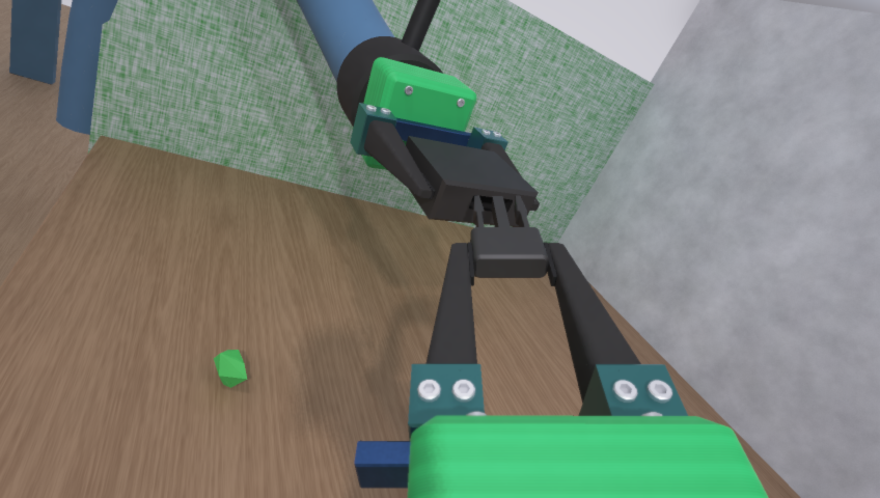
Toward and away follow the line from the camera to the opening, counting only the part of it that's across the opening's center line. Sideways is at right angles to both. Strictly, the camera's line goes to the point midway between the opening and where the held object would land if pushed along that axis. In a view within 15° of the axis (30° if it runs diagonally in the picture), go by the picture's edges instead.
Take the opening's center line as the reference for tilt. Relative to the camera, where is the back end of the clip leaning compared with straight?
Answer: Toward the camera

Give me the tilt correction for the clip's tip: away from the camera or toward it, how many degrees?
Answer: Toward the camera, 17°

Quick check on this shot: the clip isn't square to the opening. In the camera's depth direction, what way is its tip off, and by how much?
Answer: Away from the camera, 17°

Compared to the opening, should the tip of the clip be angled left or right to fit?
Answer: Left.

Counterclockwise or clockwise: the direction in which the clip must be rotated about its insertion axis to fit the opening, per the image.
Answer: clockwise

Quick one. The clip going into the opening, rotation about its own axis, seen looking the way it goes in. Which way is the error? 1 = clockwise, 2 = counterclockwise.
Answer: 2

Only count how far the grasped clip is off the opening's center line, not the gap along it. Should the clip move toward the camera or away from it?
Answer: away

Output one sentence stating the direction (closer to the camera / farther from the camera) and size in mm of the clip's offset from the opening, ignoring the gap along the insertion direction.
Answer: The clip is 9.2 mm closer to the camera.
